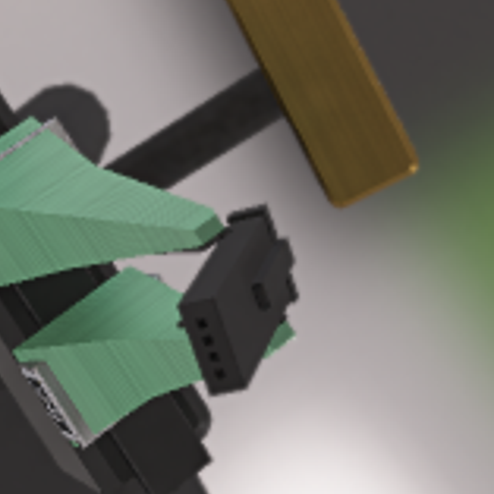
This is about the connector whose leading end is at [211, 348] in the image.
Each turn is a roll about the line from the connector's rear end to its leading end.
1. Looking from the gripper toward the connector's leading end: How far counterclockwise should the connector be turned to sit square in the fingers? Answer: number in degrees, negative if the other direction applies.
-16
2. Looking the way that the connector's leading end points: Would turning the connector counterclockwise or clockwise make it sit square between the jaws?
clockwise
